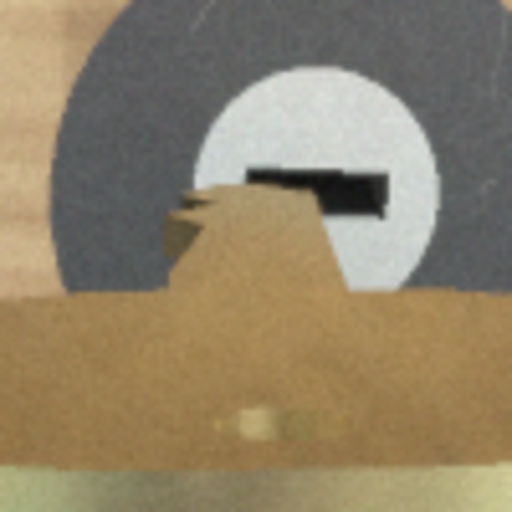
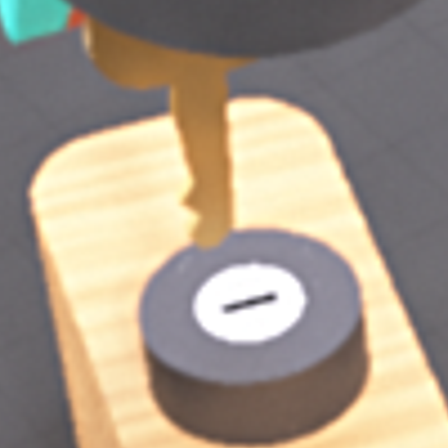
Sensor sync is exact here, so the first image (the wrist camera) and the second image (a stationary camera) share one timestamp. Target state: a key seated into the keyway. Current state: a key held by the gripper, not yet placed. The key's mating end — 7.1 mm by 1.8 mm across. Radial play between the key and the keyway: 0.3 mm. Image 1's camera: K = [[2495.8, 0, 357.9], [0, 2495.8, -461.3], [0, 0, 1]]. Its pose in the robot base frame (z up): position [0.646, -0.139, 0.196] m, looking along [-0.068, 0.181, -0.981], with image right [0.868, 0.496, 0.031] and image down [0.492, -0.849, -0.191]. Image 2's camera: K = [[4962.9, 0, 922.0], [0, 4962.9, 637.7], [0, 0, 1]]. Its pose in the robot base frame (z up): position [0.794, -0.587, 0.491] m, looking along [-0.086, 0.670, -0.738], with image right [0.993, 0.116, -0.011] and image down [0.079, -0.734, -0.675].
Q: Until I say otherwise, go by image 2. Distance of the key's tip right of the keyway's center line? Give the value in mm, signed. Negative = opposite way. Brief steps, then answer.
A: Leading end at (207, 242), keyway at (249, 303)
Gap along the axis ≈ 11.7 mm
Pushed straight in, it lands at (218, 311)
Its miss has a component of 32.0 px left
Scale that way ≈ 7.98 px/mm
Offset = 32.0 / 7.98 = 4.0 mm
Answer: -4.0

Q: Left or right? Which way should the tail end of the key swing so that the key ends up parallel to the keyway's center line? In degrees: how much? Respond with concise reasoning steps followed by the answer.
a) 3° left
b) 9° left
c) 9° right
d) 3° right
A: Leading end at (207, 242)
30 mm back along its center line: (195, 69)
If it were straight, that would be at (178, 59)
The difference has a component of 15.0 px right
At about 8.41 px/mm, that's 15.0 / 8.41 = 1.8 mm
Its tail end leans asin(1.8 / 30) = 3° that way, so its leading end points left
Answer: a

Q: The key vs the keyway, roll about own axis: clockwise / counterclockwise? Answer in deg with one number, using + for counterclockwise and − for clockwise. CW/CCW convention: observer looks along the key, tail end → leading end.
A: 2

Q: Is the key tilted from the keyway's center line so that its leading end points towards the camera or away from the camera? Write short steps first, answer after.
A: If it were straight, the key would be seen about 48° from end-on
It's seen about 44° from end-on
Its tail end leans 48 - 44 = 4° towards the camera, so its leading end points away from the camera
Answer: away
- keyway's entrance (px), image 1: (316, 192)
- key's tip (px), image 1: (237, 203)
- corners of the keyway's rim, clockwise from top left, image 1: (245, 166), (389, 172), (387, 219), (242, 213)
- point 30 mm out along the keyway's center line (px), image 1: (326, 240)
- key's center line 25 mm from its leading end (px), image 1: (254, 302)
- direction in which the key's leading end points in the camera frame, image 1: [-0.08, 0.11, 0.99]
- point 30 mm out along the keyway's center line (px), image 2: (222, 125)
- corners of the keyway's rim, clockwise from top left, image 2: (217, 304), (276, 289), (282, 301), (222, 317)
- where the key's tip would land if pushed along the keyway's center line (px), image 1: (240, 188)

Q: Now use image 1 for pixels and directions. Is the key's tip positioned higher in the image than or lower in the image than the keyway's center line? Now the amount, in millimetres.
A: 0.2 mm higher
